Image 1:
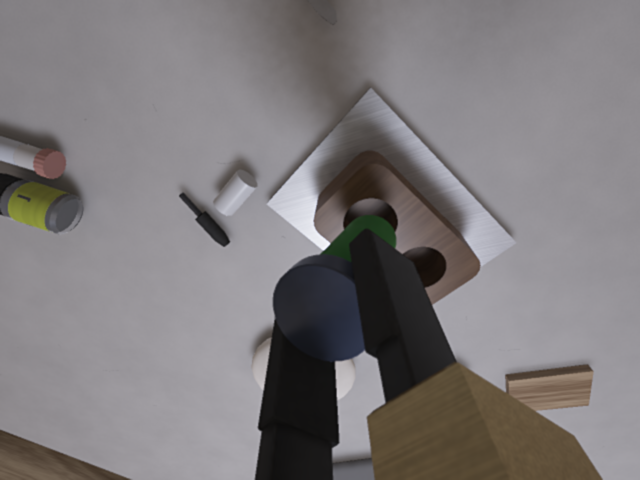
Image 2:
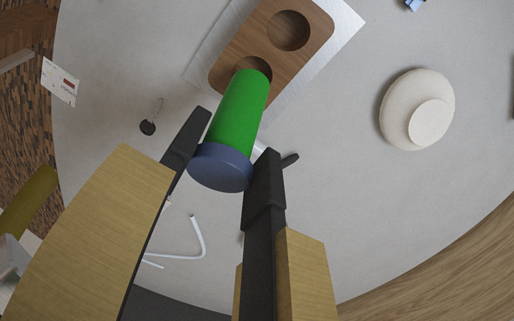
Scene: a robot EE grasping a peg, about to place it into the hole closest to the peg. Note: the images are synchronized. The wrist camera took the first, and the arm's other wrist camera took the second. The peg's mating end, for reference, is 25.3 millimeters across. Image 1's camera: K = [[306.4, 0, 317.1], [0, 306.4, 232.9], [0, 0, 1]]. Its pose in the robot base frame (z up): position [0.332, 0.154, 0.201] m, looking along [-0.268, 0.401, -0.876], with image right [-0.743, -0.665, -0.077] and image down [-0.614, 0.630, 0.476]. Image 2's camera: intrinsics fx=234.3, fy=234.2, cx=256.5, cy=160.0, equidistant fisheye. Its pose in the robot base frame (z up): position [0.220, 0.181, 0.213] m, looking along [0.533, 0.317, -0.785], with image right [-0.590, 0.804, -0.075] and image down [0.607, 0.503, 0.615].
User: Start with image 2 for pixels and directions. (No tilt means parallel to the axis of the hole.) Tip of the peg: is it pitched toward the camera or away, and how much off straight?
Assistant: Toward, 19.2°
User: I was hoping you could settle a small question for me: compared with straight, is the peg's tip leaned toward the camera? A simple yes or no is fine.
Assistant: Yes
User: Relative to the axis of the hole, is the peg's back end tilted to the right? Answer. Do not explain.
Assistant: no
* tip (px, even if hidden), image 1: (371, 238)
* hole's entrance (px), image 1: (370, 223)
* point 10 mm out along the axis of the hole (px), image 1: (371, 232)
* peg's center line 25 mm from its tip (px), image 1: (359, 256)
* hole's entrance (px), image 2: (251, 75)
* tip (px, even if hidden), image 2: (251, 82)
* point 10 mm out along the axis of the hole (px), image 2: (250, 79)
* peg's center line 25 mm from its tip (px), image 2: (241, 108)
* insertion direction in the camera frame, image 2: [0.08, -0.62, 0.78]
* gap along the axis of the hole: 14.7 mm
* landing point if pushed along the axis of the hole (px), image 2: (253, 76)
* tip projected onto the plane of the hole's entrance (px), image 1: (369, 225)
